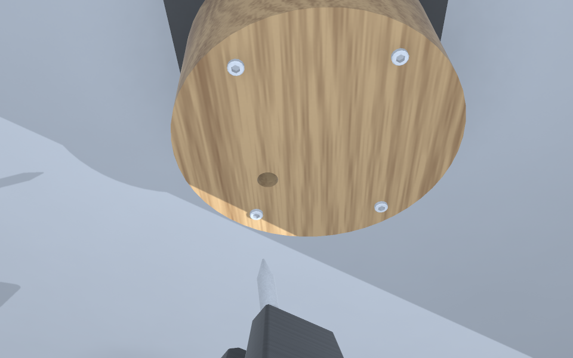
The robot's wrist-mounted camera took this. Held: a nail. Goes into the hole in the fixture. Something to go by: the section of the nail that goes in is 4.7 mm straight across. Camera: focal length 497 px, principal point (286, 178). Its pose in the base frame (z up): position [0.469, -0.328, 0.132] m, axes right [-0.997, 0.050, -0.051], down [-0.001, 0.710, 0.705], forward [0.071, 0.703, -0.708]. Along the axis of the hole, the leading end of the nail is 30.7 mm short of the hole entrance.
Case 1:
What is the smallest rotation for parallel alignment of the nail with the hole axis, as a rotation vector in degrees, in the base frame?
[-9, 6, -1]

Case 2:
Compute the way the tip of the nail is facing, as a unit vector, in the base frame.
[0.19, 0.15, -0.97]

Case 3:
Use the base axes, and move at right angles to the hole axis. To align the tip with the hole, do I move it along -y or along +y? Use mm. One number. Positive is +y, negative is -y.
-1

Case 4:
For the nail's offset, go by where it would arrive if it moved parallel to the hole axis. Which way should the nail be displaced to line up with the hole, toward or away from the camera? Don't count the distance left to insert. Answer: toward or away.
toward

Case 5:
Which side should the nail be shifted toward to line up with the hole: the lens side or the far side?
the lens side

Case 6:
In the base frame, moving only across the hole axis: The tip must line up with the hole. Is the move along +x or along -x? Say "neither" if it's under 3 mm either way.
neither

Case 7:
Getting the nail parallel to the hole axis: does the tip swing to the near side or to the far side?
Near side

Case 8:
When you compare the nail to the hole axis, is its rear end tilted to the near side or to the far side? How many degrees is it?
9 deg to the near side

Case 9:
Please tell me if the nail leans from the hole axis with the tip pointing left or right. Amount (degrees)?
5 deg left

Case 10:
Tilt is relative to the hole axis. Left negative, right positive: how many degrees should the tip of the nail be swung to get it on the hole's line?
5°
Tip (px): (263, 259)
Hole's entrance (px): (267, 179)
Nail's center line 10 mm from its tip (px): (266, 286)
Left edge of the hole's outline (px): (257, 179)
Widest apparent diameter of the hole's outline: 21 px
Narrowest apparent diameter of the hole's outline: 15 px
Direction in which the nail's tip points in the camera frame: [-0.13, -0.58, 0.81]
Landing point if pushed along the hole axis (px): (262, 181)
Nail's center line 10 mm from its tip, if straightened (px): (263, 290)
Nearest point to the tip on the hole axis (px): (268, 257)
